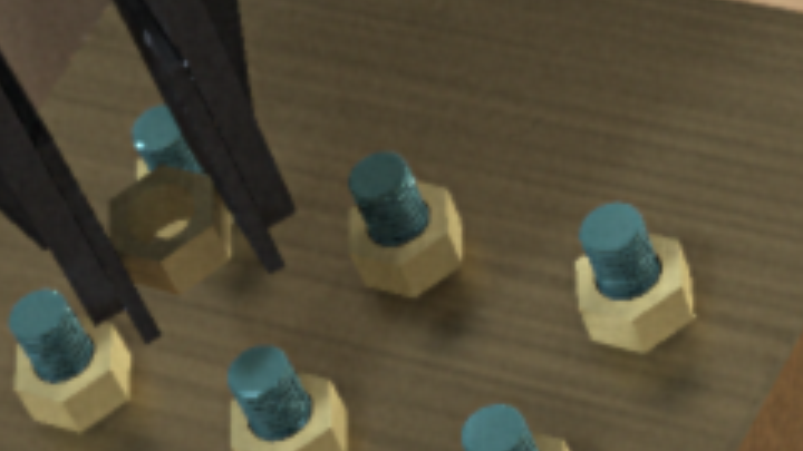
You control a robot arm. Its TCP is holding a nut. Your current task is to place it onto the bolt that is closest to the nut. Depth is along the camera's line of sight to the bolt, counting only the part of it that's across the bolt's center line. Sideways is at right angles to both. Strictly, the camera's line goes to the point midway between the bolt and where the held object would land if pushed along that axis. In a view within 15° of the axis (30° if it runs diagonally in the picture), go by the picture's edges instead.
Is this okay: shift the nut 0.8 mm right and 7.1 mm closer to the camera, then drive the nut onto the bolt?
Yes. It's already straight, so go ahead.

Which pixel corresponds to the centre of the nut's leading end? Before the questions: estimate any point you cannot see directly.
[180, 248]

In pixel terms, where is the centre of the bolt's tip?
[256, 369]

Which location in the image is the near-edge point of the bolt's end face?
[267, 390]

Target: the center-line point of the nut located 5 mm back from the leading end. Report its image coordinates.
[160, 213]

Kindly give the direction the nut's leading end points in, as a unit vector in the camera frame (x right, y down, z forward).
[0.27, 0.49, 0.83]

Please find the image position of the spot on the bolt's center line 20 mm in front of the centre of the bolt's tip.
[179, 226]

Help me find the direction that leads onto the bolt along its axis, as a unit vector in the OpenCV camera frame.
[0.27, 0.53, 0.81]

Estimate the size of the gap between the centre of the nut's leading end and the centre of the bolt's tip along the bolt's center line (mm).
10.7 mm

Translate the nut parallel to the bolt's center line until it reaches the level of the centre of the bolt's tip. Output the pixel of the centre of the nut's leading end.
[221, 323]

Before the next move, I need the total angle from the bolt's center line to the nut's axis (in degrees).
2 deg
